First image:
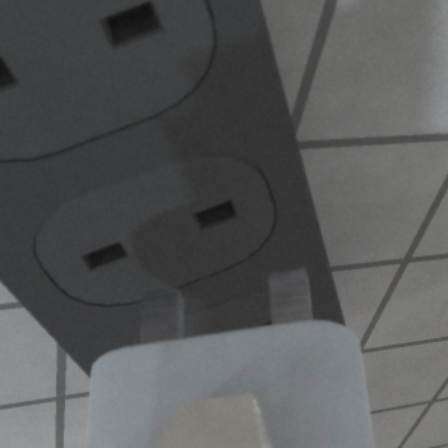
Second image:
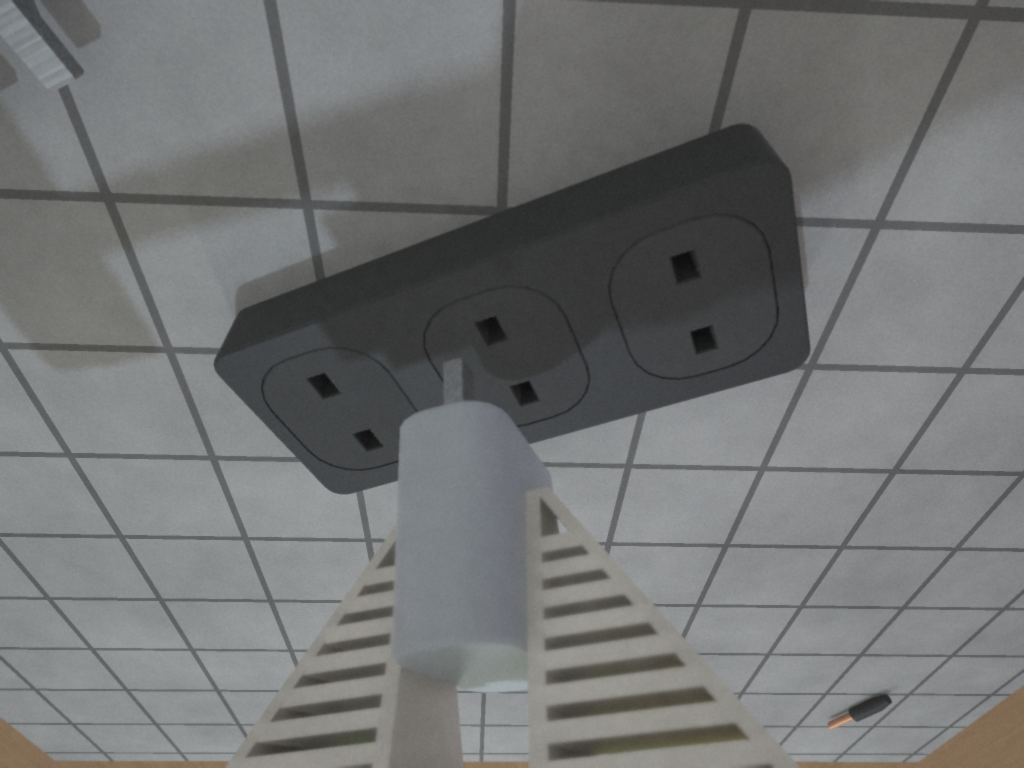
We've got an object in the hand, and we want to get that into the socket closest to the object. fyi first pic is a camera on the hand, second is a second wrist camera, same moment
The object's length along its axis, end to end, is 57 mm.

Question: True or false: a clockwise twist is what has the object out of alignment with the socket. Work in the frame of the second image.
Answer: True
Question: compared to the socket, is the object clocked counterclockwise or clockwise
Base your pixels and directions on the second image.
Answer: clockwise
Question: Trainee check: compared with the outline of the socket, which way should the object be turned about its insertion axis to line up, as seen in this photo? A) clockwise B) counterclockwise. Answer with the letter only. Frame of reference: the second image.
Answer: B
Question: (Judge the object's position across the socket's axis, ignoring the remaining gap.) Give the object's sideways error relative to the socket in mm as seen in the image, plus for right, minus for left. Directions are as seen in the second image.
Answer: -6.9 mm
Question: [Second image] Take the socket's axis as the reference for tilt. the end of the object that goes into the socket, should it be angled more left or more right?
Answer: right
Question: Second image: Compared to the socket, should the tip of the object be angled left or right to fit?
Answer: Right.
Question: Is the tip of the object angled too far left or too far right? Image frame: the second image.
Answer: Too far left
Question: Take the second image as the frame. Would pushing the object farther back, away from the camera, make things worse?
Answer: No
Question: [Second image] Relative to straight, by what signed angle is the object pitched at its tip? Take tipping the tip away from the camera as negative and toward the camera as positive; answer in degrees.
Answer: +13°
